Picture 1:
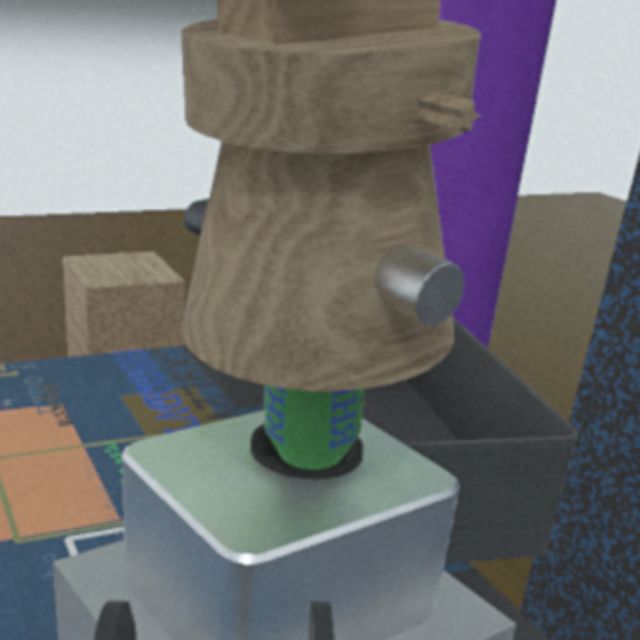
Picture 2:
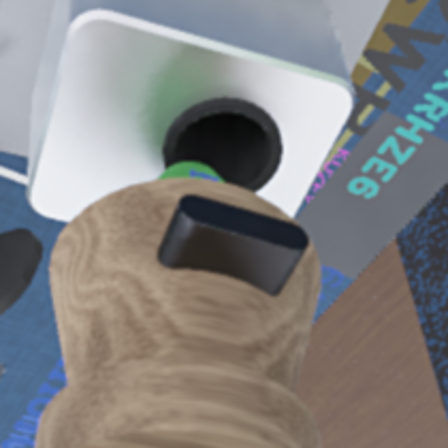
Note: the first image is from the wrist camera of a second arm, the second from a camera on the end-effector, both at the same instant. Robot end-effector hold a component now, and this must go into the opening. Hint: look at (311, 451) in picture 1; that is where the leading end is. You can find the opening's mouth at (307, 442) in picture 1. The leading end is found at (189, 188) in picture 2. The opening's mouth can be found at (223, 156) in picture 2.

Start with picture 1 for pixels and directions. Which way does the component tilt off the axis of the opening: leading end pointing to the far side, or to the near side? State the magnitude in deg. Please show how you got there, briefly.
If it were straight, the component would be seen about 62° from end-on
It's seen about 57° from end-on
Its tail end leans 62 - 57 = 5° to the near side, so its leading end points to the far side
Answer: 5° to the far side
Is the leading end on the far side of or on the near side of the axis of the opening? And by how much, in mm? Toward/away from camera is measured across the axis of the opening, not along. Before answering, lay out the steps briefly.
Picture 1: leading end at (311, 451), opening at (307, 442)
Picture 2: leading end at (189, 188), opening at (223, 156)
Let g be the gap along the axis, d the offset away from picture 1's camera, and s the offset to the right in picture 1
s ≈ 1.0 mm
In picture 1 it looks -1.6 mm out along the axis: 0.88 g + 0.47 d = -1.6
In picture 2 it looks -6.8 mm across the axis (right is positive): 0.92 d + 0.4 s = -6.8
Solving: g = 2.4 mm, d = -7.8 mm
Answer: 7.8 mm to the near side
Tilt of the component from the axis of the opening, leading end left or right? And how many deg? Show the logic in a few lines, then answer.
Leading end at (311, 451)
50 mm back along its center line: (323, 167)
If it were straight, that would be at (340, 162)
The difference has a component of 16.7 px left
At about 6.7 px/mm, that's 16.7 / 6.7 = 2.5 mm
Its tail end leans asin(2.5 / 50) = 3° that way, so its leading end points right
Answer: 3° right
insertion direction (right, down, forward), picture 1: [-0.06, 0.87, 0.49]
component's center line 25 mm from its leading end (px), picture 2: (185, 287)
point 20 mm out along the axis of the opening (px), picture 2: (234, 233)
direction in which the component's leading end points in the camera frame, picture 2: [0.01, -0.79, 0.61]
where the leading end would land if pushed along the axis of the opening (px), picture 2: (189, 179)
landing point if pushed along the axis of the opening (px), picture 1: (310, 462)
